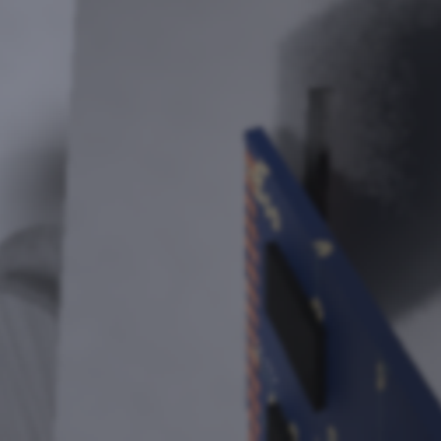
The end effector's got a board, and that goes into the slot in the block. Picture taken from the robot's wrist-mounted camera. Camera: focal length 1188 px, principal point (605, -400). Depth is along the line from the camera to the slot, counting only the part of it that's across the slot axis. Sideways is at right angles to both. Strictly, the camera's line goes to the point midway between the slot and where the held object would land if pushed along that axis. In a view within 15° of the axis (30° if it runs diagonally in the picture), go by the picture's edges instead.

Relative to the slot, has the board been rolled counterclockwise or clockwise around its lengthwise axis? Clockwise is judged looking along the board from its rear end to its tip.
Counterclockwise
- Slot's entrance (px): (311, 260)
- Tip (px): (254, 303)
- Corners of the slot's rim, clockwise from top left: (308, 86), (333, 88), (315, 432), (290, 431)
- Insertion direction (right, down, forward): [0.00, -0.02, 1.00]
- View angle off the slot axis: 32°
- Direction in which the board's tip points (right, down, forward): [-0.52, -0.06, 0.85]
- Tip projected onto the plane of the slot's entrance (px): (277, 256)
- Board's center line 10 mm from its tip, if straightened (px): (219, 377)
